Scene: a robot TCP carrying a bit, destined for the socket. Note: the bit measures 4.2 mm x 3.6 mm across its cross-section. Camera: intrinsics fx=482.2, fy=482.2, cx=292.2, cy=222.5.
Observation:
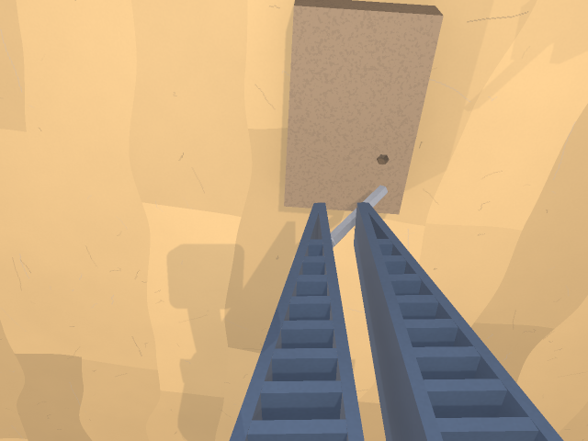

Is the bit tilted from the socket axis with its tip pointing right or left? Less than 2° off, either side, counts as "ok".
Right
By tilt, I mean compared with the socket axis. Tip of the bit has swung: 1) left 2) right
2
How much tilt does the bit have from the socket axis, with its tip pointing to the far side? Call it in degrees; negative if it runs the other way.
11
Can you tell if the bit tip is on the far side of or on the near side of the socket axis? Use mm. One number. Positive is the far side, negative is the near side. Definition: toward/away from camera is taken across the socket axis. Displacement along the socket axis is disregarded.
6.7
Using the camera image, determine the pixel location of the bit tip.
(382, 190)
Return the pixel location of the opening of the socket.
(382, 159)
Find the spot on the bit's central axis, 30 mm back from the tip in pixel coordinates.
(340, 231)
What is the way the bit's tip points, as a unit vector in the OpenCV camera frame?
[0.56, -0.47, 0.68]
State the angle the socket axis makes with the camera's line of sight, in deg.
30°
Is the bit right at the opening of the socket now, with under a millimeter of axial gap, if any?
No
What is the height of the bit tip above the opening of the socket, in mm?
9.0 mm
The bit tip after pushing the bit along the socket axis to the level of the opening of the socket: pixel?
(380, 176)
